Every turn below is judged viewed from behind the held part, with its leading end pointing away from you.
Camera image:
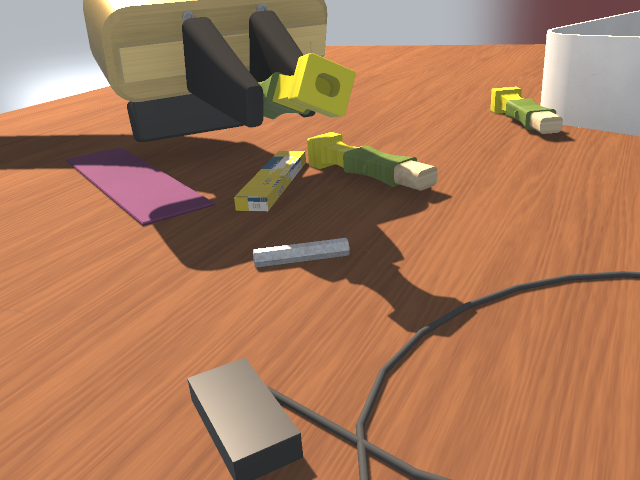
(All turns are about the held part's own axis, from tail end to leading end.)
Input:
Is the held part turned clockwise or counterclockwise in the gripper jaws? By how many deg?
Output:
28° counterclockwise
